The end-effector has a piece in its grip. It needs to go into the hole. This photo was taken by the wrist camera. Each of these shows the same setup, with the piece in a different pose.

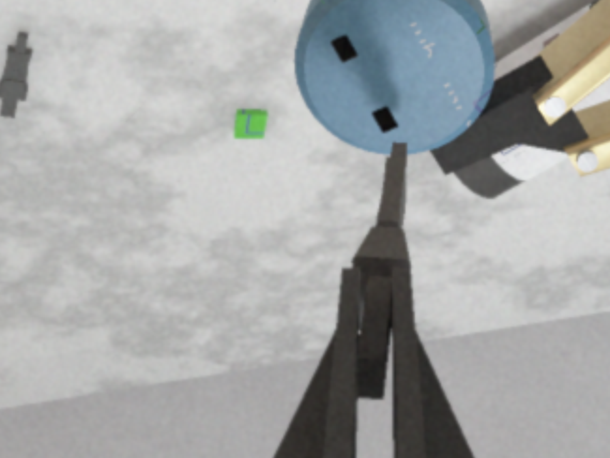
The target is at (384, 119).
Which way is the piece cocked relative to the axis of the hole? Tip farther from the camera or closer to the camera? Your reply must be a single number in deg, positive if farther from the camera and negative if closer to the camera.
-2
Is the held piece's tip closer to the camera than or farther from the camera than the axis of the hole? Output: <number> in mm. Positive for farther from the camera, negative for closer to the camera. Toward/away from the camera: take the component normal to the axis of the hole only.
0.7
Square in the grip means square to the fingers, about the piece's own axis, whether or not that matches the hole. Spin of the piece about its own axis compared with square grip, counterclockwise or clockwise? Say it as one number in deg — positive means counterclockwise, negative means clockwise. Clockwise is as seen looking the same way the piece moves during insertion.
0

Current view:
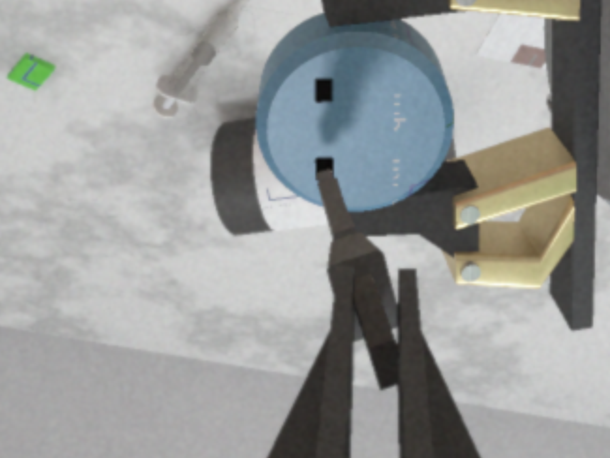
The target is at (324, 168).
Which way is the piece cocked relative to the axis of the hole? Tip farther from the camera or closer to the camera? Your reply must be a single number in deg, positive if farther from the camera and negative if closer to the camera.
5
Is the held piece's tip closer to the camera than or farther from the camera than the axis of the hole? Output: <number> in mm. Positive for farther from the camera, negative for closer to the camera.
-3.1
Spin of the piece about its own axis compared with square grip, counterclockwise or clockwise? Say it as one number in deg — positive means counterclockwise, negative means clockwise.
14

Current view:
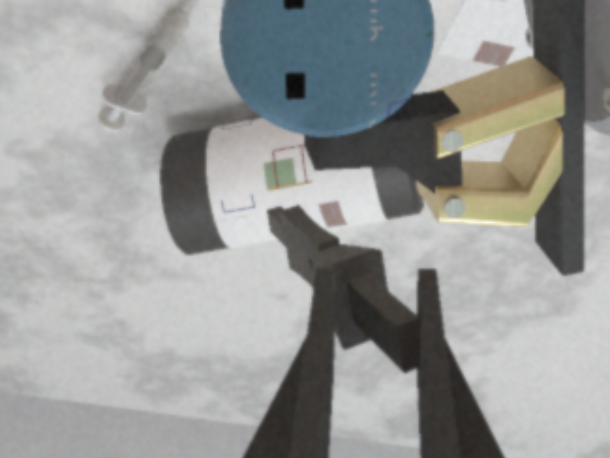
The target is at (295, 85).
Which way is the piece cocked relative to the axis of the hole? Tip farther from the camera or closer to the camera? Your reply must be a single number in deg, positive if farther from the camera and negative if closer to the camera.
9
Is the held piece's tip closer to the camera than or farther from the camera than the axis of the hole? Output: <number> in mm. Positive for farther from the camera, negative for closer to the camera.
26.3
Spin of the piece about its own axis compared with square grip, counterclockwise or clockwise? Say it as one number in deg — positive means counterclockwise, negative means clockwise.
10

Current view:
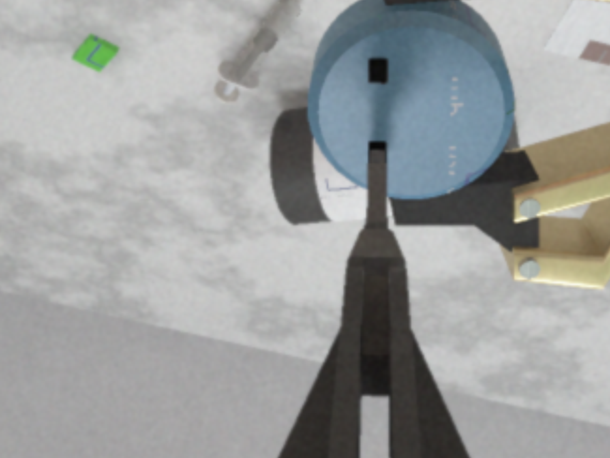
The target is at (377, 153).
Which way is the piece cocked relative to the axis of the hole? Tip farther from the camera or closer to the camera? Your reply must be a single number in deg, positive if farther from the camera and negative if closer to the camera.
0
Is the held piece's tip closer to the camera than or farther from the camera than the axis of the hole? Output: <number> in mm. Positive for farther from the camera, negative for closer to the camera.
0.0
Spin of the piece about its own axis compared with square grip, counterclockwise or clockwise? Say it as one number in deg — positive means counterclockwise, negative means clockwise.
0

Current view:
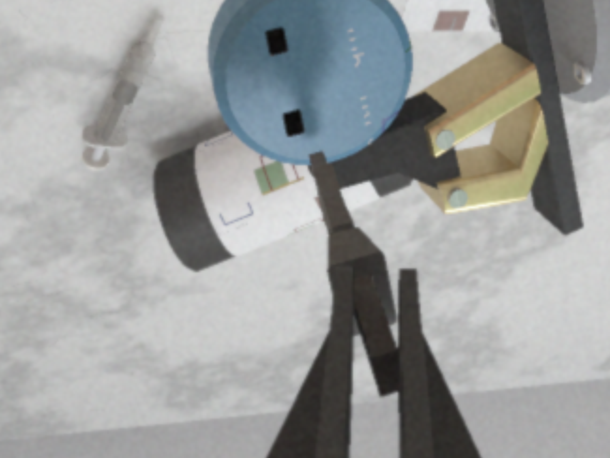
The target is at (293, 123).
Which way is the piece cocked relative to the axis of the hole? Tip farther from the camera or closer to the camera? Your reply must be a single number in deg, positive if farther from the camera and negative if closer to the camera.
-3
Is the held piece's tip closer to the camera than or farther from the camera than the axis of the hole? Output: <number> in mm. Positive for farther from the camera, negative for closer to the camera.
5.8
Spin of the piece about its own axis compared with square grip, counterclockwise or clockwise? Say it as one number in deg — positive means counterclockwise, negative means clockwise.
10

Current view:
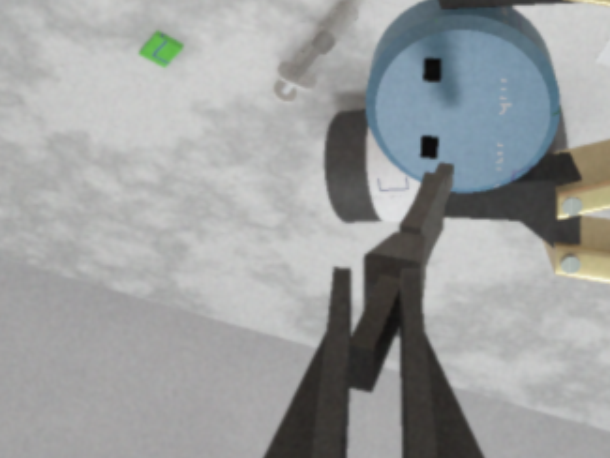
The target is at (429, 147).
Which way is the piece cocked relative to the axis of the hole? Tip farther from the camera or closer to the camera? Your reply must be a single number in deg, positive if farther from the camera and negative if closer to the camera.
2
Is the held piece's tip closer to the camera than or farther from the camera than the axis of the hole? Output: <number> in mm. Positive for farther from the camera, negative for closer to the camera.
-3.8
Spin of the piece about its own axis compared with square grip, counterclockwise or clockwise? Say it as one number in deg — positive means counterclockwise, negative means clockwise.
0

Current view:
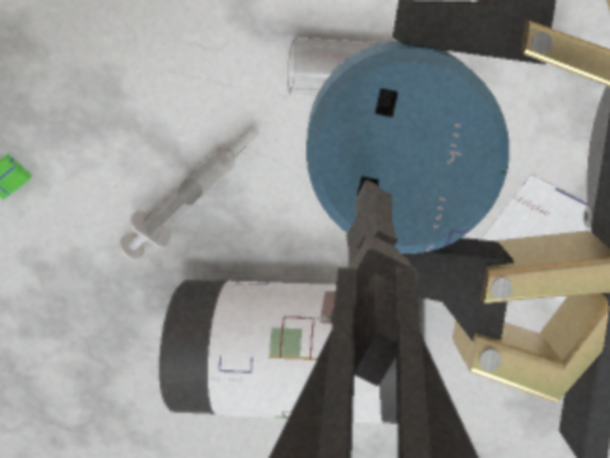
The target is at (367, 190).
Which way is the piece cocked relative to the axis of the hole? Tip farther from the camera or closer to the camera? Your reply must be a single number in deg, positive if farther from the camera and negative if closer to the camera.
-7
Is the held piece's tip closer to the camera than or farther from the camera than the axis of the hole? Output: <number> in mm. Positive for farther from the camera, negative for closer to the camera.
0.1
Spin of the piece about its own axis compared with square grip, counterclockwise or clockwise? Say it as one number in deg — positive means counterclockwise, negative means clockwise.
-28

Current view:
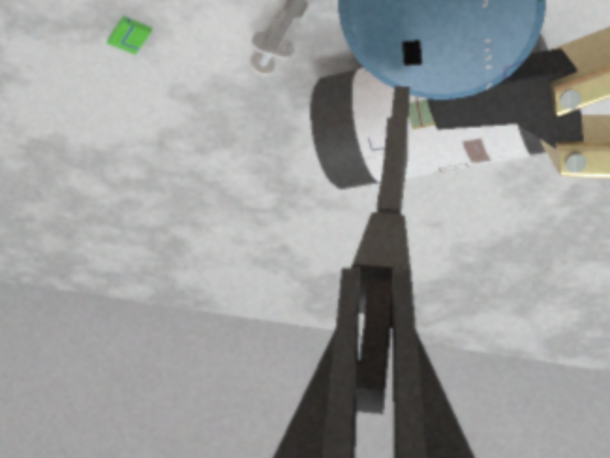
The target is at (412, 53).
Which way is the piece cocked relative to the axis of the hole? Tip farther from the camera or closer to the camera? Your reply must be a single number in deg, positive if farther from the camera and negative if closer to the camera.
-22
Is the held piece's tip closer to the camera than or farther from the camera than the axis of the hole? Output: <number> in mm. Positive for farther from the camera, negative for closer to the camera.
3.5
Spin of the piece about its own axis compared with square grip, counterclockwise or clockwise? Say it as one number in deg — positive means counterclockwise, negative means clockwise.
1
